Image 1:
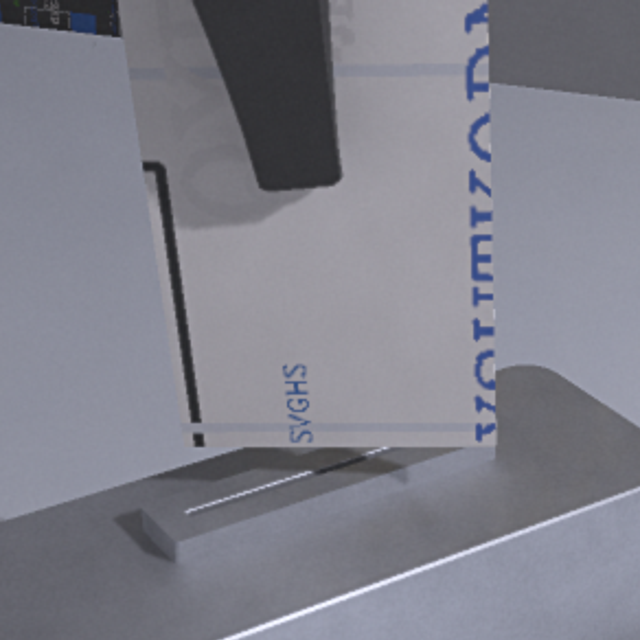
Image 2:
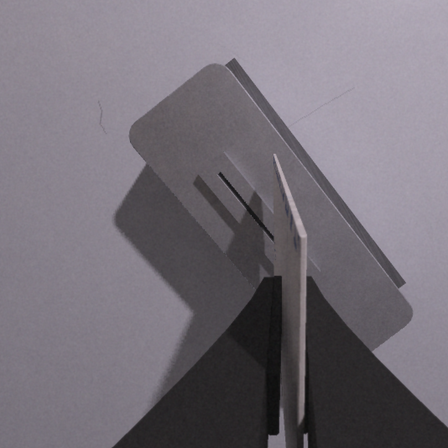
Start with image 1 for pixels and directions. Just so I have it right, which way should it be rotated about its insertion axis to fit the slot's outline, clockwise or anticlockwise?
Anticlockwise
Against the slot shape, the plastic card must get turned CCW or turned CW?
CCW
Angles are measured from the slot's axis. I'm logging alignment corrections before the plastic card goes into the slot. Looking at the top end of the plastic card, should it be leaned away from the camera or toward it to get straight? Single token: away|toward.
away
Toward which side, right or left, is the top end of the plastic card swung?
left
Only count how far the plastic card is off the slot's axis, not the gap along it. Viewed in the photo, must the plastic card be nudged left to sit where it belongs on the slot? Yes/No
Yes
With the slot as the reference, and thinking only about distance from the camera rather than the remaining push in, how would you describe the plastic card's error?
Closer to the camera than the target
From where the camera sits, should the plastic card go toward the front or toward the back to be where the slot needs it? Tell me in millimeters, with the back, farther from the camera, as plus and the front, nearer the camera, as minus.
+6.0 mm
